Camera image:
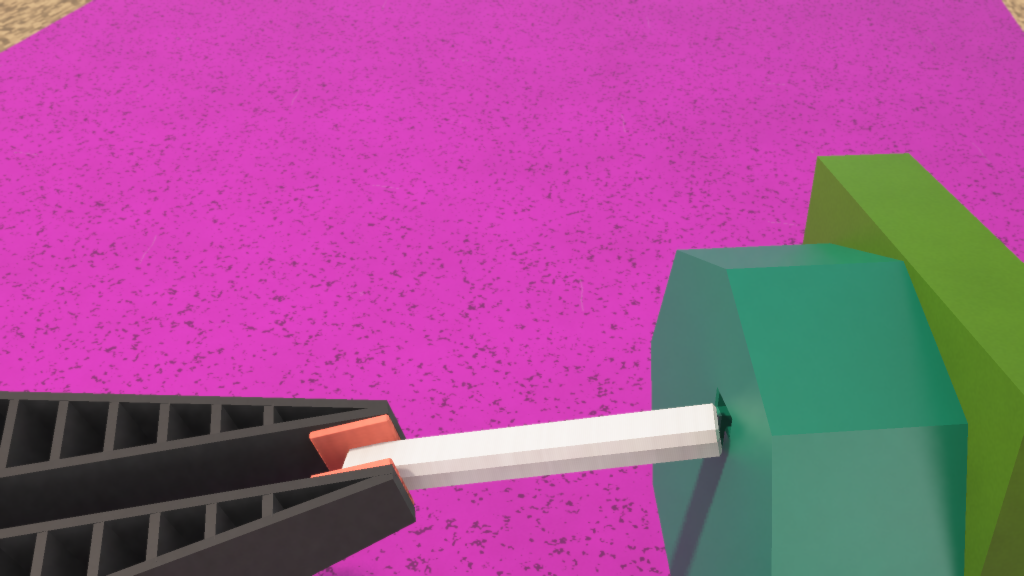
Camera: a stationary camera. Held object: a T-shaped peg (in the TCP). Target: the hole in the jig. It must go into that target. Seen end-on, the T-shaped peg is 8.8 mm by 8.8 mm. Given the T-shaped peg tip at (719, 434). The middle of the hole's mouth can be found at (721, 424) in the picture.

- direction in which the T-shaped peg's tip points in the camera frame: [0.97, -0.14, -0.18]
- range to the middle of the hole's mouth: 23.0 cm
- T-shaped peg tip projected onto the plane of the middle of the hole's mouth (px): (725, 433)
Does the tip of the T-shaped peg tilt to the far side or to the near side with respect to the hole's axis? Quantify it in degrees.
near side, 17 degrees
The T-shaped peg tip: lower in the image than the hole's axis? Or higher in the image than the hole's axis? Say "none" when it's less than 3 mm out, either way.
none
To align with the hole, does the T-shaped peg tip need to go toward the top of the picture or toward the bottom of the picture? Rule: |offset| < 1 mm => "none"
up
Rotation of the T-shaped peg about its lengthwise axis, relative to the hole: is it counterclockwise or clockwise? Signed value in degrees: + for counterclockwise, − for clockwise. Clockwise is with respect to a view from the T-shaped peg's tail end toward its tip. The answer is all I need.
3
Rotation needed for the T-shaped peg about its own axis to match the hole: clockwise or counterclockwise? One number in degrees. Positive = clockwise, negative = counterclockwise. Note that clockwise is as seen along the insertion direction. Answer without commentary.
3
